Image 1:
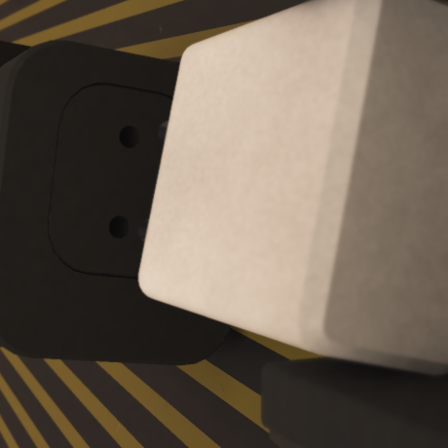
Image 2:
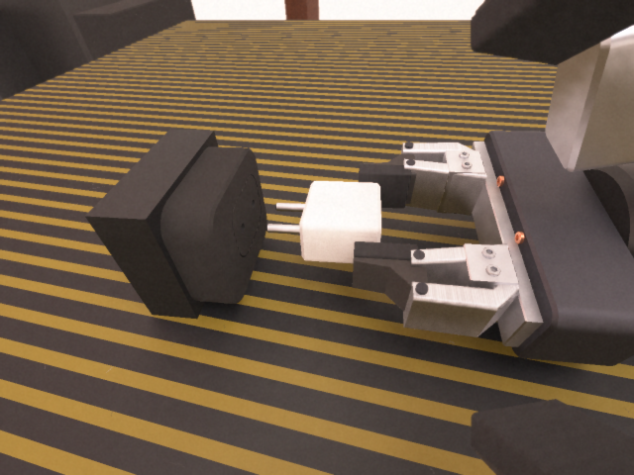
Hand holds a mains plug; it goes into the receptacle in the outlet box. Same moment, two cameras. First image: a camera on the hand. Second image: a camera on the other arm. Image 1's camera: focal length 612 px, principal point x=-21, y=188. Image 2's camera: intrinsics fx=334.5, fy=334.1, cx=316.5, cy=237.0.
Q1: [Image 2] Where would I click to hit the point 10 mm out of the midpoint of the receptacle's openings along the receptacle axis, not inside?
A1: x=267, y=216
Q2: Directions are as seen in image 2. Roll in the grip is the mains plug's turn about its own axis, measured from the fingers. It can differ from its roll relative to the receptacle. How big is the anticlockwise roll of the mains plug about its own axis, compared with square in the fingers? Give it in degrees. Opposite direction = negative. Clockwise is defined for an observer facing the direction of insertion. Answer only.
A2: -13
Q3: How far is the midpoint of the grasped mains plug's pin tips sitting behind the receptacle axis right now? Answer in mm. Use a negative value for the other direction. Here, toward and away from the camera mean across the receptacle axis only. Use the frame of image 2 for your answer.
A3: 0.2
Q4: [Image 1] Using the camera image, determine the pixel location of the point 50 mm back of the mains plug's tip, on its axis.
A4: x=400, y=179
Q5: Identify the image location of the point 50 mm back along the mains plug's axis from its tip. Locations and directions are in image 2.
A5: x=372, y=221
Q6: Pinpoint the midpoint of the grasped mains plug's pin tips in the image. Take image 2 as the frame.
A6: x=272, y=216
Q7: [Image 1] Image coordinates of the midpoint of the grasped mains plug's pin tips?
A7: x=157, y=181
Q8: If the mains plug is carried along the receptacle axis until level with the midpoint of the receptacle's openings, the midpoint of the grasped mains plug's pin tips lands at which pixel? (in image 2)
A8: x=248, y=215
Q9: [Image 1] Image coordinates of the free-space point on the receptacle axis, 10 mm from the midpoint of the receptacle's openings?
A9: x=149, y=181
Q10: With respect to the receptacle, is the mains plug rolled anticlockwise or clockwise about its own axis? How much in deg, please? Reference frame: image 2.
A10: Clockwise, 6°
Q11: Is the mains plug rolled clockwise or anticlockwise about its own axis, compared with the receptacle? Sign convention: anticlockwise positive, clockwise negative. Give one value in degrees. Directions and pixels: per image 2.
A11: -6
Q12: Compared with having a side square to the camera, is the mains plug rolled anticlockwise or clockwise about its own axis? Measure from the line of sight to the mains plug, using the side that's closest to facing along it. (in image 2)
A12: Anticlockwise
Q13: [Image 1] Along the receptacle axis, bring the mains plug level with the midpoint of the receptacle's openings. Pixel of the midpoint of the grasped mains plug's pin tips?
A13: x=125, y=181
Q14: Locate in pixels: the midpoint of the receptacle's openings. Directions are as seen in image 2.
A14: x=248, y=215
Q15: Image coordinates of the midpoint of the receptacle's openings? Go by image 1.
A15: x=124, y=181
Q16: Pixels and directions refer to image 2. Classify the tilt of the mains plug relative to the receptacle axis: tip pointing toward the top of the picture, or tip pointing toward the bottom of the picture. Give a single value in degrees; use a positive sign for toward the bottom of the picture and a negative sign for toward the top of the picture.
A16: 0
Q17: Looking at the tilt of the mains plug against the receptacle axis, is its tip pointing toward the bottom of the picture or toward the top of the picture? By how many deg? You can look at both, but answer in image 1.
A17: 0°
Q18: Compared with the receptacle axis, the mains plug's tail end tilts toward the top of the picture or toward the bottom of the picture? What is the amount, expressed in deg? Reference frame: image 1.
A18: 0°
